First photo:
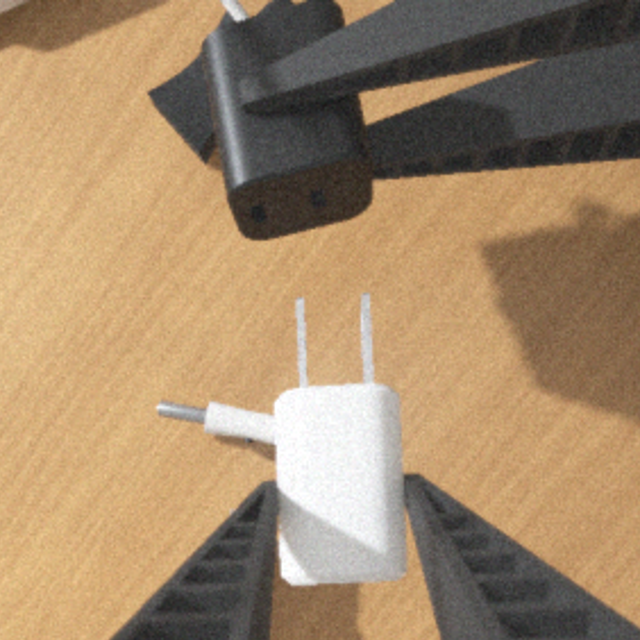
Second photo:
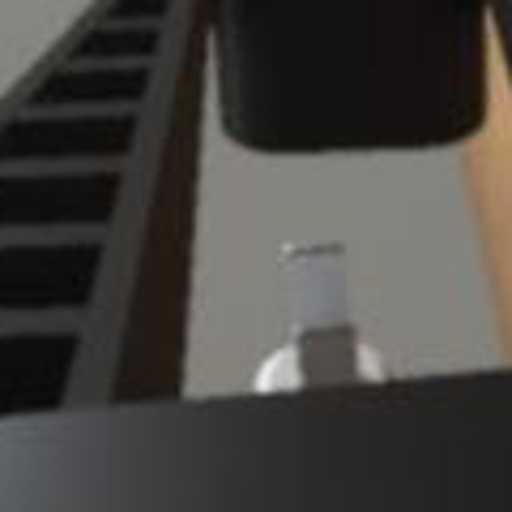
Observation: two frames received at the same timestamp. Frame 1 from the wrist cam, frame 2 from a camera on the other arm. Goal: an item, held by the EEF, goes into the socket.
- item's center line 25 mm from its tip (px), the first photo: (337, 425)
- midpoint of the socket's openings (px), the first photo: (288, 206)
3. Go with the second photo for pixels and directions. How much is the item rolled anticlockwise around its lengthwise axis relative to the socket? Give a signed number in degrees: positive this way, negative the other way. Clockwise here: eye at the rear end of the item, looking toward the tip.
-3
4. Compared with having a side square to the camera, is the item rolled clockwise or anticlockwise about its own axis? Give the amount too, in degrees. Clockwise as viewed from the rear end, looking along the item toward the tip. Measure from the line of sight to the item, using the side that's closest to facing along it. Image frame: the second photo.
2 degrees clockwise
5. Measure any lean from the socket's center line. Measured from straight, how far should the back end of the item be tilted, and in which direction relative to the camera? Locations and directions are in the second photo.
8°, toward the camera
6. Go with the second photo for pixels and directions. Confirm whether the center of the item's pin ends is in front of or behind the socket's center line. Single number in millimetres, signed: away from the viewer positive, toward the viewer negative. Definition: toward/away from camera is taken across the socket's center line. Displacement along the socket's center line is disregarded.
-5.3
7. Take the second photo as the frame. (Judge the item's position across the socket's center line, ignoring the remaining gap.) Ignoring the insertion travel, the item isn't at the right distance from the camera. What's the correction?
Move it farther from the camera.
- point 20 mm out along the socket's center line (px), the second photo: (350, 235)
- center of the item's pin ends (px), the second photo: (319, 284)
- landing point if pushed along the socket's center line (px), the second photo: (309, 97)
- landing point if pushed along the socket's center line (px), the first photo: (311, 191)
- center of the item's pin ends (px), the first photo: (332, 299)
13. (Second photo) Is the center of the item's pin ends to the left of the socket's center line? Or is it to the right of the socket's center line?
left
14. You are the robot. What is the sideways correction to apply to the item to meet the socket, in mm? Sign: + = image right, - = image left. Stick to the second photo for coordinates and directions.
+3.7 mm
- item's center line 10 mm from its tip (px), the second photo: (324, 352)
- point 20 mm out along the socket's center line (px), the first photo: (305, 299)
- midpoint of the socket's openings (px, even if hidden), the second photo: (343, 73)
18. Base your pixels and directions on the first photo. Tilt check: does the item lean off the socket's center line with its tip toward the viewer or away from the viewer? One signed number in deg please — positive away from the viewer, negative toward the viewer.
-1
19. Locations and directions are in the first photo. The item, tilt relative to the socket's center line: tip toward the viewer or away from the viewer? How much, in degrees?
1 degree toward
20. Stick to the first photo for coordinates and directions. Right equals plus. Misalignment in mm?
5.2 mm
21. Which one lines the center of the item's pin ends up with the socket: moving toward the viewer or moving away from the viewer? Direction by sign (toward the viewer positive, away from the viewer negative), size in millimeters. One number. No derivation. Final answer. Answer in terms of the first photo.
-3.8
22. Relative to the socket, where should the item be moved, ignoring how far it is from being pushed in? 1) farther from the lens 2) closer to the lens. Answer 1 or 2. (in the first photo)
1
